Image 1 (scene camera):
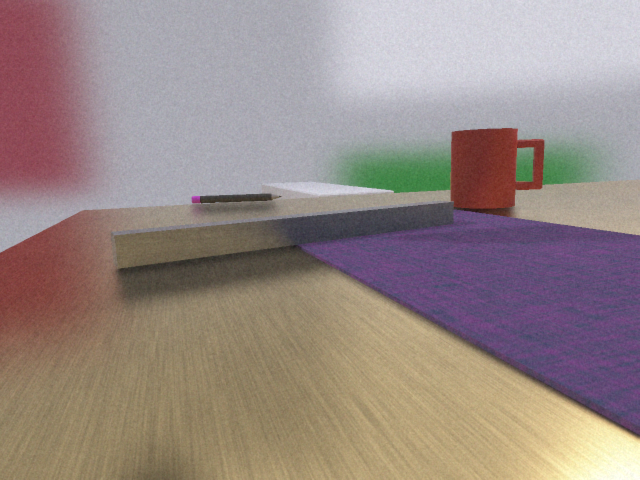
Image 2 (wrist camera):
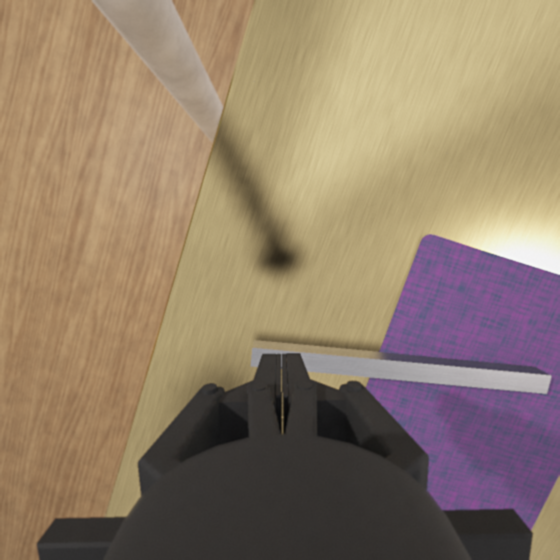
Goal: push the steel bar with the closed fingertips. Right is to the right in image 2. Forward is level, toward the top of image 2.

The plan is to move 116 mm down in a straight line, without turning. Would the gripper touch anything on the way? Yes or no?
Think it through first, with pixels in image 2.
Path of the gripper's tip: [281, 376] to [280, 305]
Height above the table: 171 mm to 55 mm
Nothing is in the way.
Answer: No
